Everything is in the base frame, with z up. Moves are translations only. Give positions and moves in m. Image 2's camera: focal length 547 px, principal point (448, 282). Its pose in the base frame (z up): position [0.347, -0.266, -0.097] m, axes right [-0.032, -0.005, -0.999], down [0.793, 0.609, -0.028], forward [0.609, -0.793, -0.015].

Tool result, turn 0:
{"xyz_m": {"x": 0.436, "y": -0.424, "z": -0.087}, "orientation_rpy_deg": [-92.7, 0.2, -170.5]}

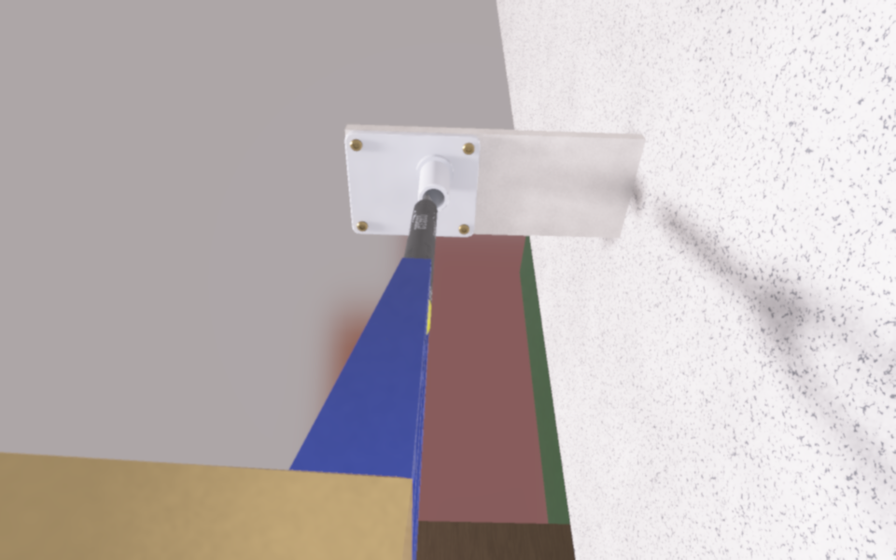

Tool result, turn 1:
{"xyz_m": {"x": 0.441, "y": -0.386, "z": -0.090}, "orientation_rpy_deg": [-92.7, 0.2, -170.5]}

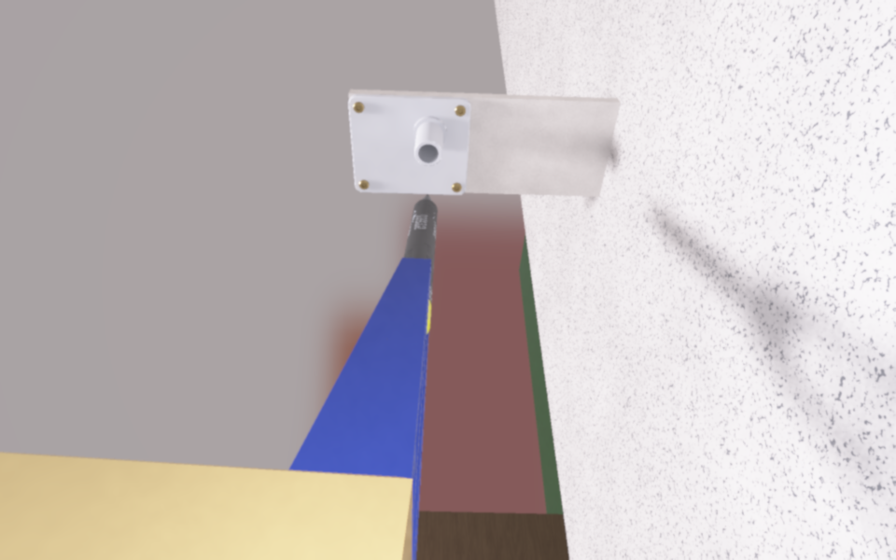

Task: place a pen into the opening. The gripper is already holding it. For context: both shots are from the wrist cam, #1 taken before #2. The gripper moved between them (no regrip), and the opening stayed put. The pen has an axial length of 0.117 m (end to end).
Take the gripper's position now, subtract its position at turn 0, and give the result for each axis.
{"x": 0.005, "y": 0.038, "z": -0.003}
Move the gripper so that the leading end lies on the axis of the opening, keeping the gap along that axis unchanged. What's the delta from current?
{"x": 0.001, "y": 0.000, "z": 0.001}
